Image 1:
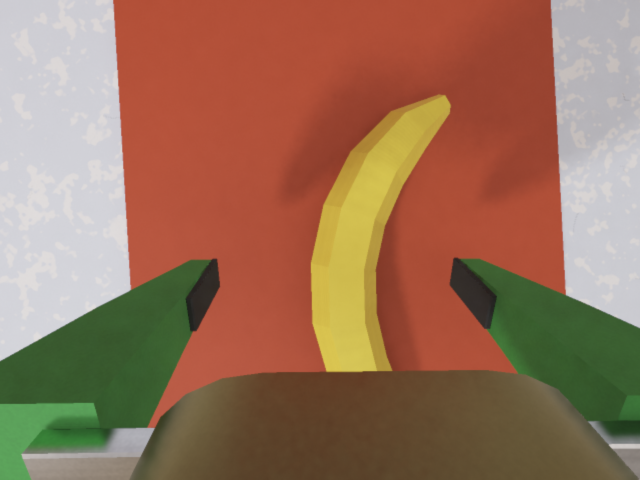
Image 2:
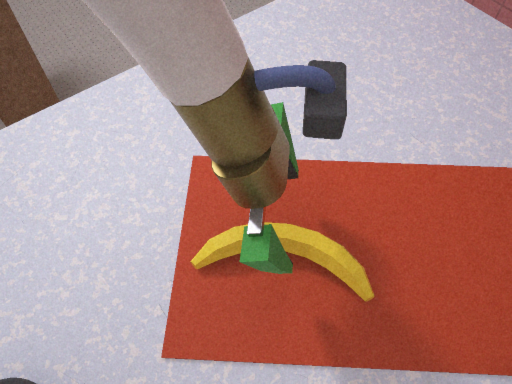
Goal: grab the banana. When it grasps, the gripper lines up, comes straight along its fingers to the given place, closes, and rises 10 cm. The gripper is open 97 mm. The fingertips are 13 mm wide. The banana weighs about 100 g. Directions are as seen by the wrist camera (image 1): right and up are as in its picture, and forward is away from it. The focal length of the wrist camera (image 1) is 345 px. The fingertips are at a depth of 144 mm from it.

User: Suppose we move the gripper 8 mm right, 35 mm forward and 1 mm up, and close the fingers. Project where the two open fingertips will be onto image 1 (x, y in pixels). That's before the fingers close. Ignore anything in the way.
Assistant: (253, 264) and (440, 263)

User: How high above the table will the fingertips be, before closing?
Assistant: 9 mm

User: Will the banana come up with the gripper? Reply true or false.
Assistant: true

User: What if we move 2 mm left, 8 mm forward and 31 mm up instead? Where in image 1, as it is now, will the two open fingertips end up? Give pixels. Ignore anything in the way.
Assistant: (219, 200) and (439, 200)

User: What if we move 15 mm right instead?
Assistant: (256, 272) and (487, 271)
